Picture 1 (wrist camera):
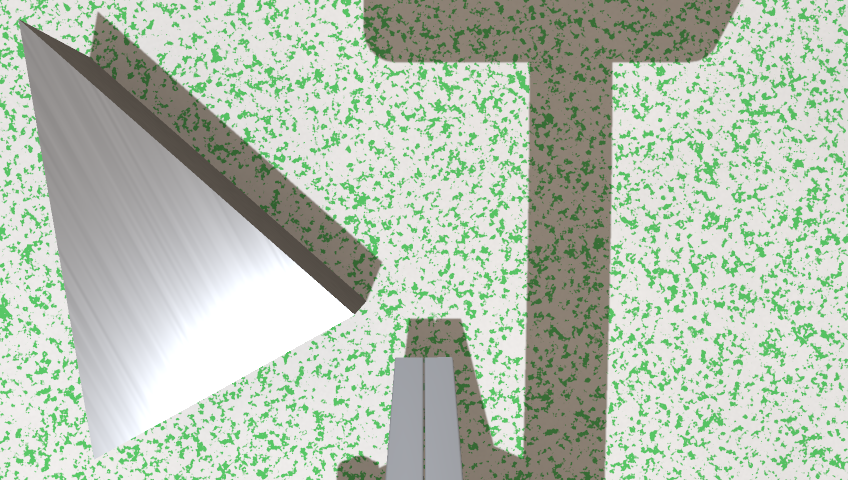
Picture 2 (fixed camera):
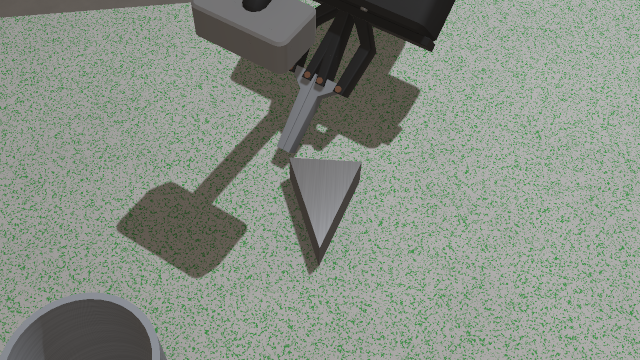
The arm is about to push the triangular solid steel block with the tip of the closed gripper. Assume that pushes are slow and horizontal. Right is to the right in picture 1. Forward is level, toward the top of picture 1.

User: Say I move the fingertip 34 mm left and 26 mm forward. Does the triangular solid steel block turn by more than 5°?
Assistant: Yes
